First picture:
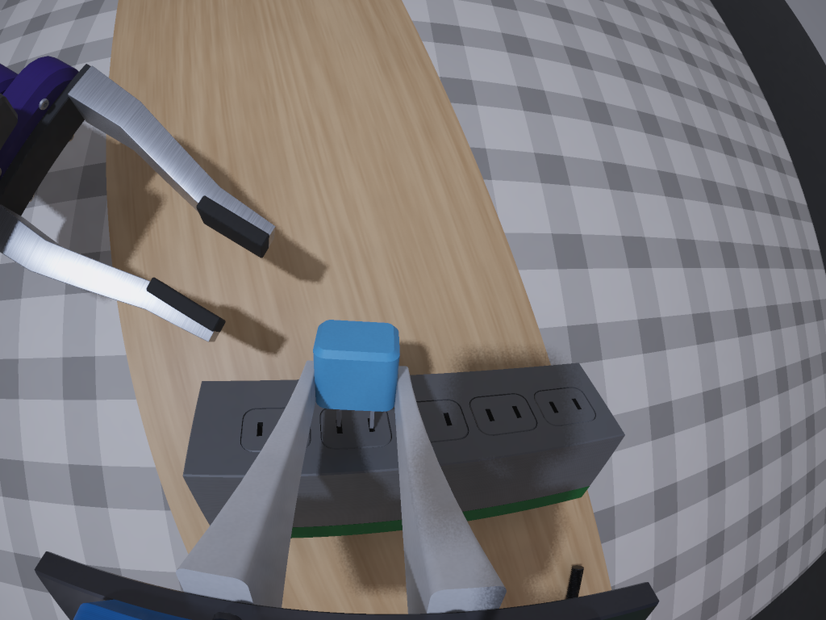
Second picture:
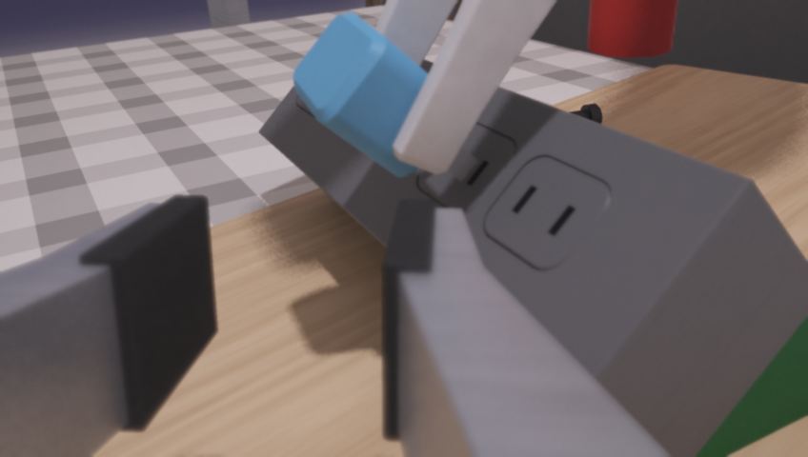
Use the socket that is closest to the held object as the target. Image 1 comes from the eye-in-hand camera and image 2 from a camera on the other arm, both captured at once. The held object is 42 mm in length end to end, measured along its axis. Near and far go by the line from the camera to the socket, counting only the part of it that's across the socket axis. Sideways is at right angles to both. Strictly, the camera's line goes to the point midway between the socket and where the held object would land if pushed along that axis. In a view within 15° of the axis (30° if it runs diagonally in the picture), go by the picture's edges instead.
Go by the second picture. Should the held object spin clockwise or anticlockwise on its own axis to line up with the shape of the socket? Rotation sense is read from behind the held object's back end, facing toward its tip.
Anticlockwise

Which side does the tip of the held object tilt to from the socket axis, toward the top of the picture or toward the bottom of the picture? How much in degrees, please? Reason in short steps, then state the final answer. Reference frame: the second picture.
Tip at (457, 159)
30 mm back along its center line: (369, 90)
If it were straight, that would be at (374, 83)
The difference has a component of 8.4 px toward the bottom of the picture
At about 4.64 px/mm, that's 8.4 / 4.64 = 1.8 mm
Its back end leans asin(1.8 / 30) = 3° that way, so its tip points toward the top of the picture
Answer: Up, 3°
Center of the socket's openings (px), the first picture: (355, 425)
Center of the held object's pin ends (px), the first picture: (355, 422)
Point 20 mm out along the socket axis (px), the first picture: (356, 391)
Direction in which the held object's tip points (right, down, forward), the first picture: [-0.11, 0.85, 0.52]
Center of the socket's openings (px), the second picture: (463, 165)
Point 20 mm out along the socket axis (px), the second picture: (411, 117)
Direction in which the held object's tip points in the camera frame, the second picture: [0.68, 0.44, 0.59]
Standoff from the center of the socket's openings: 2.4 mm
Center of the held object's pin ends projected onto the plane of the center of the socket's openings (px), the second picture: (463, 164)
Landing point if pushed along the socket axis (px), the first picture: (355, 425)
